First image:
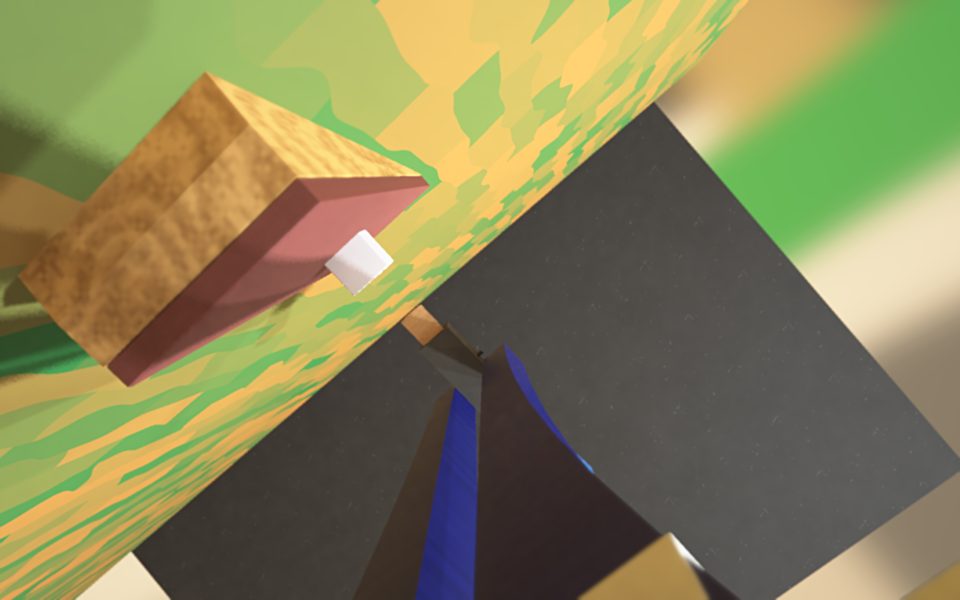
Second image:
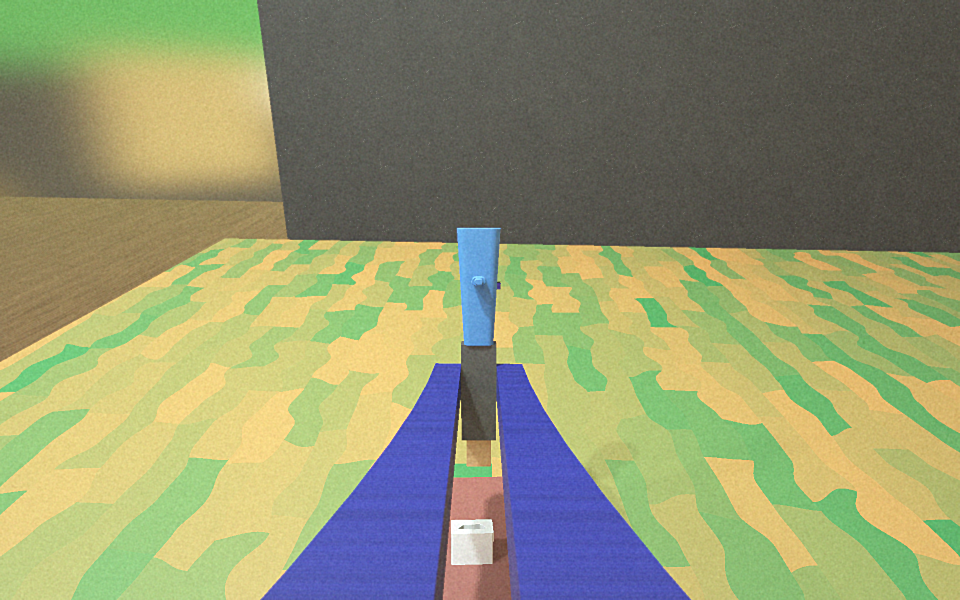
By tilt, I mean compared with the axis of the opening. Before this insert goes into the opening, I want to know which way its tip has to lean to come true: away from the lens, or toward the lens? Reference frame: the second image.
Away from the lens

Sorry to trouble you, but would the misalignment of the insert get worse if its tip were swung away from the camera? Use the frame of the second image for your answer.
No

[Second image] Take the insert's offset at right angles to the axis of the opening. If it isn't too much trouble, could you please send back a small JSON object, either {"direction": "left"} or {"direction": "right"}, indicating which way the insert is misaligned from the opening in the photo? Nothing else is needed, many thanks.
{"direction": "right"}

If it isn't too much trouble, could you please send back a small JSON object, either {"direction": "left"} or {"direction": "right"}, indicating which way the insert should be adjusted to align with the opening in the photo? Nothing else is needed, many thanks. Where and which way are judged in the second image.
{"direction": "left"}

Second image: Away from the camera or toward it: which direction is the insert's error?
Away from the camera.

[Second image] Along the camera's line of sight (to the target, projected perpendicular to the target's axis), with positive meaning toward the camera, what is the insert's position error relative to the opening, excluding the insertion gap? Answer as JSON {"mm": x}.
{"mm": -10}

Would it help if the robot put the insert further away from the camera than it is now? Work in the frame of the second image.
No
